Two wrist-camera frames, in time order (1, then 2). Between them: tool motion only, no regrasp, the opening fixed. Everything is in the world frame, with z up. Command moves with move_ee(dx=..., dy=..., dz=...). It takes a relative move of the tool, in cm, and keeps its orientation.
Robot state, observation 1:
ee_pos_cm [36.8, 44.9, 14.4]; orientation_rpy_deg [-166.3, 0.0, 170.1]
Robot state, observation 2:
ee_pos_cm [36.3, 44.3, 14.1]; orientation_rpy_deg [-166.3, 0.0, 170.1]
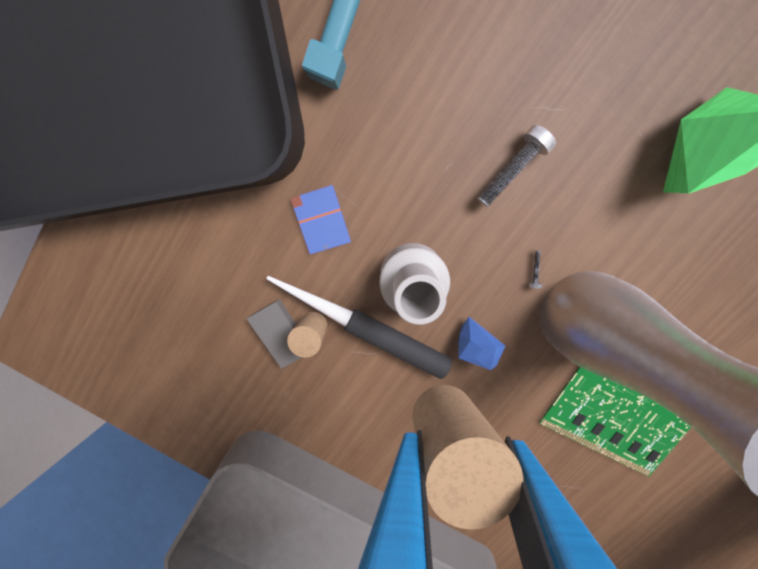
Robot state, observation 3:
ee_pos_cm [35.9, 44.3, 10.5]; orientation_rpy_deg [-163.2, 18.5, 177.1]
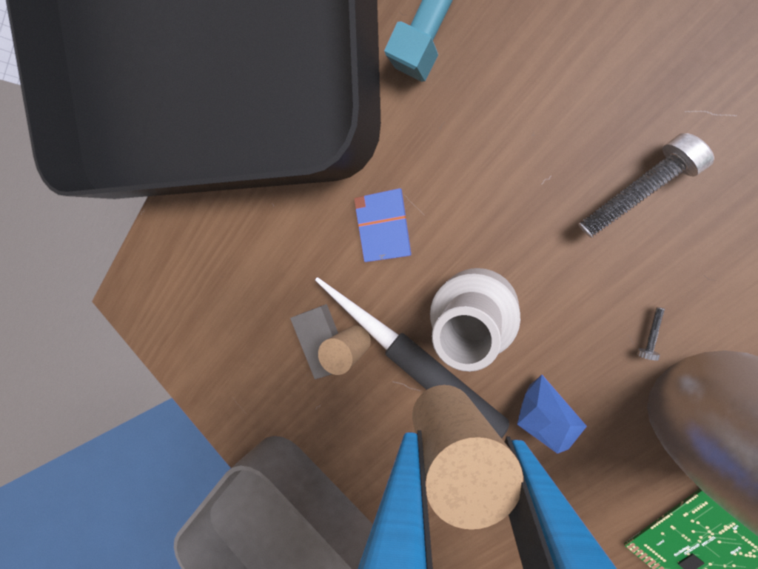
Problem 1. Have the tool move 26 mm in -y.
move_ee(dx=0.0, dy=-2.6, dz=0.0)
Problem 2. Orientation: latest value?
[-163.2, 18.5, 177.1]
